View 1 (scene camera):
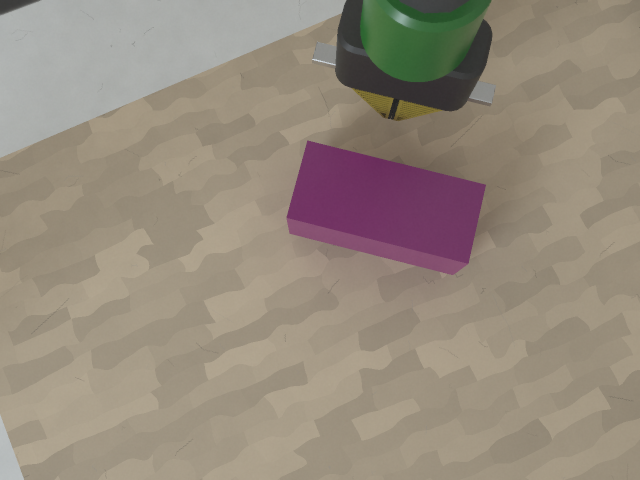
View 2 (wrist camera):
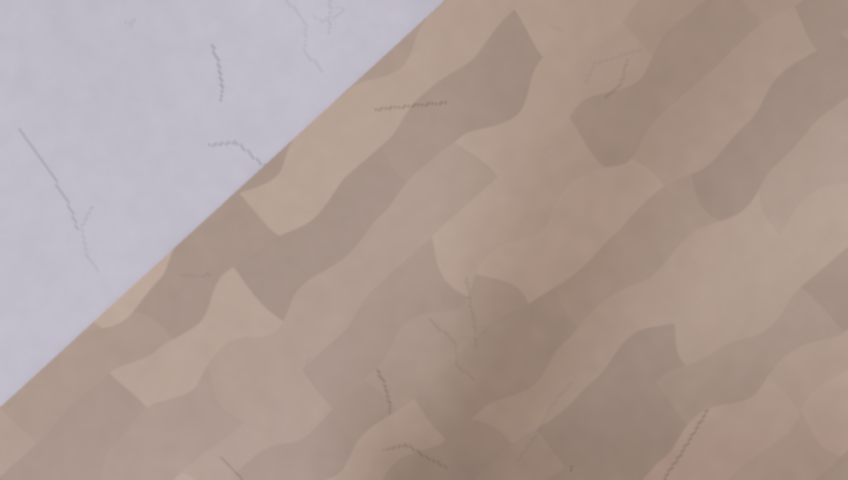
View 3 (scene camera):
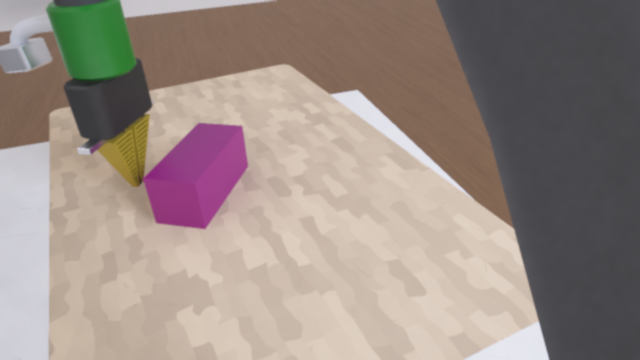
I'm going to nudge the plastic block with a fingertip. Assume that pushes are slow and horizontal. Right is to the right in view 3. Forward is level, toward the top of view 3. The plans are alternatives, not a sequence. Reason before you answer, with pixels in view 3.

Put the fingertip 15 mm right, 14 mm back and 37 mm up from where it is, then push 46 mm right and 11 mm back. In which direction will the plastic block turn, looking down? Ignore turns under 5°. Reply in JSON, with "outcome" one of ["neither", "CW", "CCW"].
Center of mass: (201, 171)
Path: (138, 160) to (182, 163)
Looking along the push, its line passes 20 mm right of the center of mass.
Pushing on the right turns it counterclockwise.
Answer: {"outcome": "CCW"}

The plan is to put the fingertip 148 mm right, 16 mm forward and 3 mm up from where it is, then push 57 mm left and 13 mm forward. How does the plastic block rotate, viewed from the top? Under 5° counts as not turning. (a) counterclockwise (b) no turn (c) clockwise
Center of mass: (201, 171)
Path: (278, 168) to (228, 164)
Looking along the push, its line passes 40 mm right of the center of mass.
Pushing on the right turns it counterclockwise.
Answer: a

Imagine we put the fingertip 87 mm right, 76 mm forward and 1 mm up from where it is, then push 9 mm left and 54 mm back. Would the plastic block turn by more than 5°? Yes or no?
Center of mass: (201, 171)
Path: (230, 146) to (214, 170)
The line of the push goes through the center of mass.
That leaves almost no lever to turn it.
Answer: No

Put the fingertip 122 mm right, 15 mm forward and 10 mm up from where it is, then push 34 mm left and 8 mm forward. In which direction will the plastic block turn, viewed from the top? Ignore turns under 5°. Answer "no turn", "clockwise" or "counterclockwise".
Center of mass: (201, 171)
Path: (253, 164) to (222, 162)
Looking along the push, its line passes 33 mm right of the center of mass.
Pushing on the right turns it counterclockwise.
Answer: counterclockwise

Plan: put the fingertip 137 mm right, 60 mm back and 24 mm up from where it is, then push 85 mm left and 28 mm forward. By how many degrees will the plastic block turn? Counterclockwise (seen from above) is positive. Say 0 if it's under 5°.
Center of mass: (201, 171)
Path: (258, 193) to (174, 179)
Looking along the push, its line passes 30 mm left of the center of mass.
Pushing on the left turns it clockwise.
Answer: -35

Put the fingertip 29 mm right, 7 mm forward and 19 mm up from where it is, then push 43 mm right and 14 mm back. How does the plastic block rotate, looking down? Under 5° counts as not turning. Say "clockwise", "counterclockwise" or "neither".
Center of mass: (201, 171)
Path: (163, 164) to (201, 169)
The line of the push goes through the center of mass.
That leaves almost no lever to turn it.
Answer: neither
